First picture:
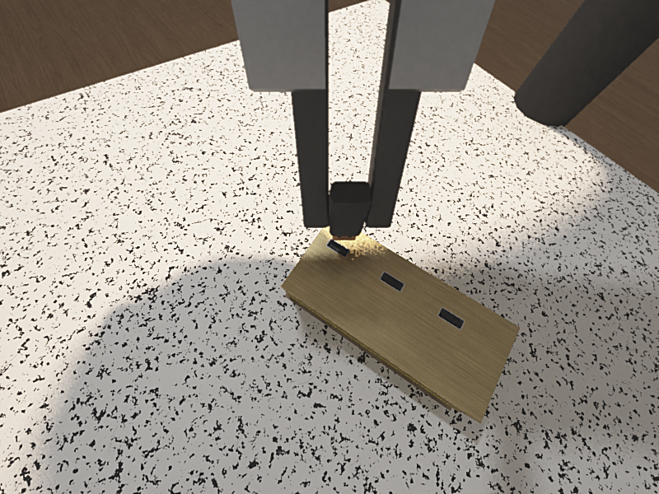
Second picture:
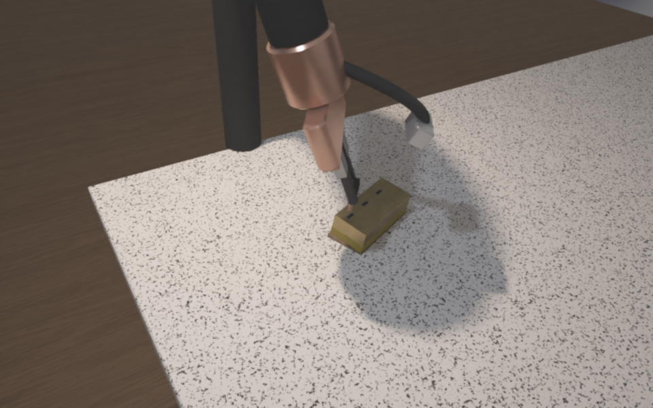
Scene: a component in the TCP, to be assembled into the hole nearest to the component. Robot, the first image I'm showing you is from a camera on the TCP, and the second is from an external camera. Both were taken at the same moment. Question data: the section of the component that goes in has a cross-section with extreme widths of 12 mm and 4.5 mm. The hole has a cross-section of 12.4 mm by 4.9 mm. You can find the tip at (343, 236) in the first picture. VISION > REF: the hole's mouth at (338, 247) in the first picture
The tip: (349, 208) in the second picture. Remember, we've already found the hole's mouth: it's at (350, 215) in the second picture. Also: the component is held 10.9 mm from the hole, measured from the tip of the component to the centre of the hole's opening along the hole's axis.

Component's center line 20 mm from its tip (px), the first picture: (346, 220)
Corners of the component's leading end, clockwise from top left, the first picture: (332, 232), (355, 232), (355, 240), (332, 240)
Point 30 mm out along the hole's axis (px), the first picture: (340, 227)
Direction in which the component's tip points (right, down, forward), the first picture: [0.00, 0.31, 0.95]
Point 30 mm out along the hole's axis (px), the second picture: (354, 198)
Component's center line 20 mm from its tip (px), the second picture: (352, 196)
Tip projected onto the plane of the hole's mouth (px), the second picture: (348, 214)
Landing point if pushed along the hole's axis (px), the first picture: (342, 243)

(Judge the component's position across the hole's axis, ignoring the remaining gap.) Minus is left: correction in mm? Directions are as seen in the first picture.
-2.3 mm

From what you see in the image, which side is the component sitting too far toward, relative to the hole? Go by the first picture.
The right

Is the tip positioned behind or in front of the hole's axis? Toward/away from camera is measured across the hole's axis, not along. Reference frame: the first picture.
Behind

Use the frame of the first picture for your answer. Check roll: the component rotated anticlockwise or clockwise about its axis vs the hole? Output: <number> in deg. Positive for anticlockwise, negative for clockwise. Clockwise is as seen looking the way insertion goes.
33

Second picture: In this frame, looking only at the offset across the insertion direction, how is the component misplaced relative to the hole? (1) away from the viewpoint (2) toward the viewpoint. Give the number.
1

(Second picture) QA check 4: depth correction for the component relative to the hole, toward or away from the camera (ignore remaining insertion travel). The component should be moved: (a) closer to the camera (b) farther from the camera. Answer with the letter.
a
